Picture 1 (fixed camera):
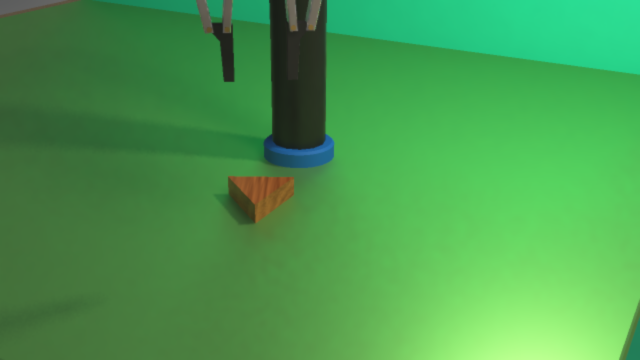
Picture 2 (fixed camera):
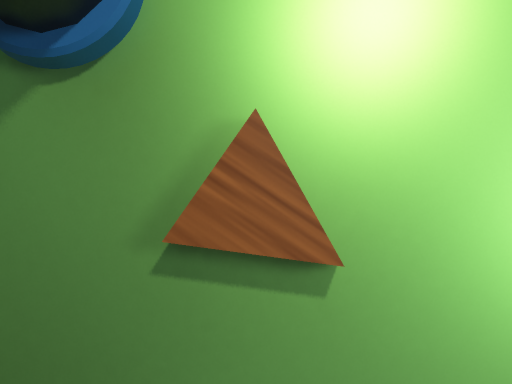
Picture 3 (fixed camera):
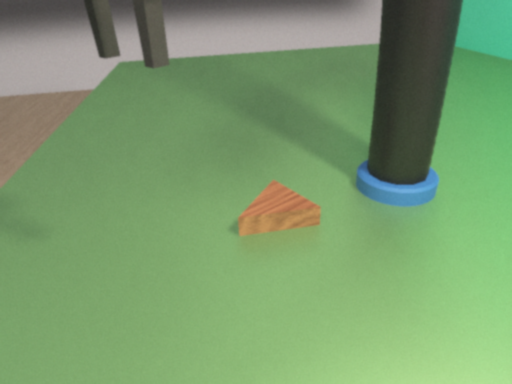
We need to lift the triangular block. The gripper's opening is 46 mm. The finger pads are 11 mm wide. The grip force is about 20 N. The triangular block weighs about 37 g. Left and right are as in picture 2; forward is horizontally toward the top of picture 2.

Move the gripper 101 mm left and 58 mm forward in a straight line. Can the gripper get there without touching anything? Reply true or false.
true
